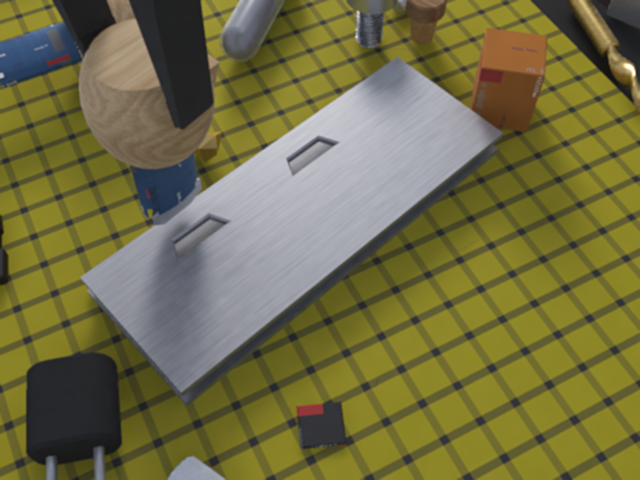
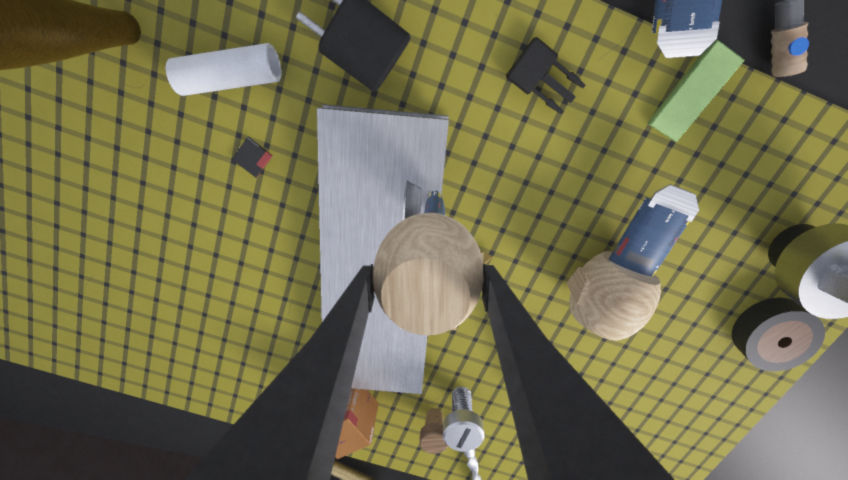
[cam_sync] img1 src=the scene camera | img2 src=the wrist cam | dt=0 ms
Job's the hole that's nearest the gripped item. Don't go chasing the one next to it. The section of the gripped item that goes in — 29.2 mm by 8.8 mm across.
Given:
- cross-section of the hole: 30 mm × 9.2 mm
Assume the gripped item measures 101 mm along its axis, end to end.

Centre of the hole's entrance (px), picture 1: (197, 233)
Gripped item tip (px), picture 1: (174, 210)
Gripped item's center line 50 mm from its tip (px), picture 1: (159, 142)
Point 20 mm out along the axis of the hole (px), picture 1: (191, 209)
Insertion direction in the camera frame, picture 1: [0.00, 0.54, 0.84]
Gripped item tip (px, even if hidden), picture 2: (435, 207)
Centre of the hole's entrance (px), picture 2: (412, 205)
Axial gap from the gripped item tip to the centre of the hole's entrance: 5 mm
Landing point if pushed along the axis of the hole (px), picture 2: (435, 205)
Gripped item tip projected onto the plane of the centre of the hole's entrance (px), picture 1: (176, 216)

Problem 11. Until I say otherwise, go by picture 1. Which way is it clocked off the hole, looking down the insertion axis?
Counterclockwise

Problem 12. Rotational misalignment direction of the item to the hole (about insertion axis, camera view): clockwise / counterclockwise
counterclockwise

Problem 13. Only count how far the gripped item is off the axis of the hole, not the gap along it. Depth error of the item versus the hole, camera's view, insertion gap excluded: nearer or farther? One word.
farther

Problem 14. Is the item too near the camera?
No

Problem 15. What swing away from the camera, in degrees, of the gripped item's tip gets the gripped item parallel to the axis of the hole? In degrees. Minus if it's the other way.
-1

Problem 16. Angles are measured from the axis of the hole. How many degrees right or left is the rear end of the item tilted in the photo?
2° right.

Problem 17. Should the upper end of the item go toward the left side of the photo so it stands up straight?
Yes

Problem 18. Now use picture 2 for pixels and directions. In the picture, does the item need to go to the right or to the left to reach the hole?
It needs to go to the left.

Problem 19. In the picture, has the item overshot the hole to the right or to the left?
It has overshot to the right.
